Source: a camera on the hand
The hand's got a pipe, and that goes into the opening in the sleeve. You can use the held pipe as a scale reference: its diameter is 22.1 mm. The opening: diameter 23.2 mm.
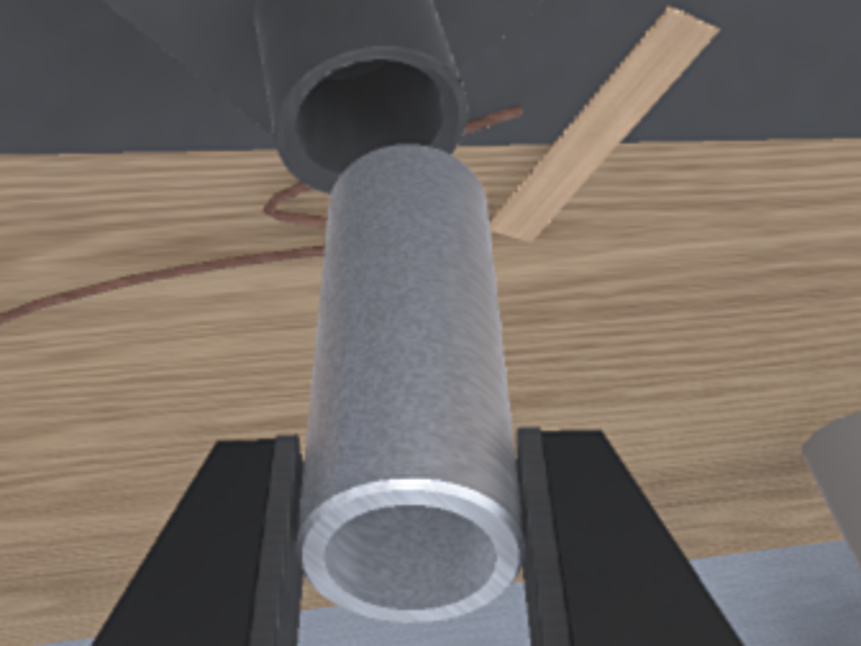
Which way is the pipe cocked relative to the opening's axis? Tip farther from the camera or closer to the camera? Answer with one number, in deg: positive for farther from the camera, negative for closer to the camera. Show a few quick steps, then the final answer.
If it were straight, the pipe would be seen about 47° from end-on
It's seen about 35° from end-on
Its back end leans 47 - 35 = 12° closer to the camera, so its tip points farther from the camera
Answer: +12
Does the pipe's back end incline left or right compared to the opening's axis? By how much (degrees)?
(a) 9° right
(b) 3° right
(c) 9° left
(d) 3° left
c
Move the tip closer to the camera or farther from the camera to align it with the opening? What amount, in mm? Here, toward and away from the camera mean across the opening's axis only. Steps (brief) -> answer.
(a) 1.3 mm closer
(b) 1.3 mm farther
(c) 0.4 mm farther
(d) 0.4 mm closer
Tip at (407, 212), opening at (372, 129)
Gap along the axis ≈ 19.9 mm
Pushed straight in, it lands at (382, 119)
Its miss has a component of 6.4 px closer to the camera
Scale that way ≈ 4.93 px/mm
Offset = 6.4 / 4.93 = 1.3 mm
Answer: b
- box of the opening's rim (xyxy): [297, 68, 446, 184]
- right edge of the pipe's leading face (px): (486, 198)
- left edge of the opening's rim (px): (299, 149)
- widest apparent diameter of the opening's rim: 151 px
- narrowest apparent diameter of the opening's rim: 113 px
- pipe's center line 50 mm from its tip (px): (409, 495)
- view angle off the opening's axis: 42°
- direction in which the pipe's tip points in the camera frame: [0.03, -0.62, 0.78]
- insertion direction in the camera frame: [-0.17, -0.75, 0.64]
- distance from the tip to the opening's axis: 2.2 mm
